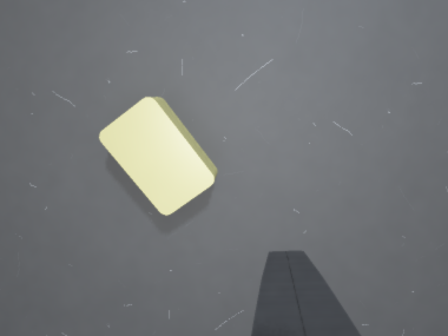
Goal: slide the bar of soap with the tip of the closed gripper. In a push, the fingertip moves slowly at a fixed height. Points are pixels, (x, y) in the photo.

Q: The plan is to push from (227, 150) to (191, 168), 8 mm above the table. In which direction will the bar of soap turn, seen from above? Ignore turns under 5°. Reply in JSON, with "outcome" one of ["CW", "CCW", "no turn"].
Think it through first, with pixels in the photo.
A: In the photo, it goes mostly left.
The center of mass is at (162, 155).
The push's line passes below the center of mass.
Pushing left, below the center of mass, turns it clockwise.
Answer: {"outcome": "CW"}
